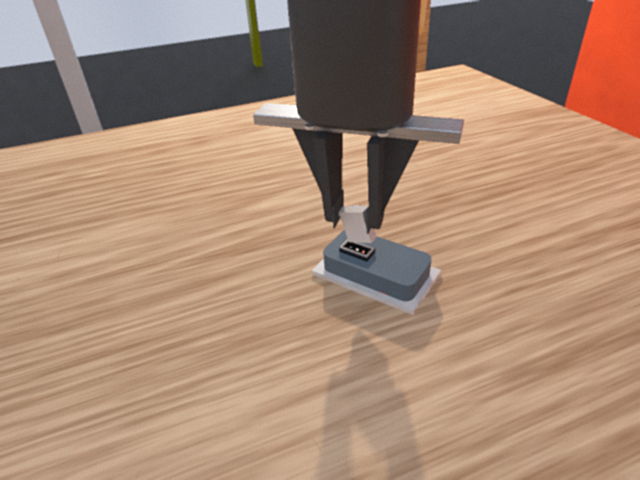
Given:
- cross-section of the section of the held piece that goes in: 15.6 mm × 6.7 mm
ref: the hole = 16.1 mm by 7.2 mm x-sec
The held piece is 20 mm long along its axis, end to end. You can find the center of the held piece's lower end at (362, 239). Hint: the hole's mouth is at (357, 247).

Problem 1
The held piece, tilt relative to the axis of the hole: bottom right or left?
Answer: right
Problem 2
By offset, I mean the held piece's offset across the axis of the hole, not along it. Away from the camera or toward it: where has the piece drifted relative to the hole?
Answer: Toward it
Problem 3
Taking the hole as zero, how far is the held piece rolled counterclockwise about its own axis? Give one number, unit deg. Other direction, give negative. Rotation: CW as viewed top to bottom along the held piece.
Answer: -1
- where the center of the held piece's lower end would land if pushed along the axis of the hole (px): (362, 250)
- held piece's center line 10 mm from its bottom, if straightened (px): (362, 224)
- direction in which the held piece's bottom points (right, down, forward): [0.32, 0.85, 0.43]
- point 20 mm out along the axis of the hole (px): (356, 219)
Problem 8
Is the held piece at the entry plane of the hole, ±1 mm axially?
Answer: no
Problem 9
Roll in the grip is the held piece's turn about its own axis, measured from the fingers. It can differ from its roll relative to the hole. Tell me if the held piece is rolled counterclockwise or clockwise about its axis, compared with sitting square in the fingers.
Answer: clockwise
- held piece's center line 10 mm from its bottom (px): (357, 224)
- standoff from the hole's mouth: 8 mm
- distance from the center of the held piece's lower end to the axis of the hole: 4 mm
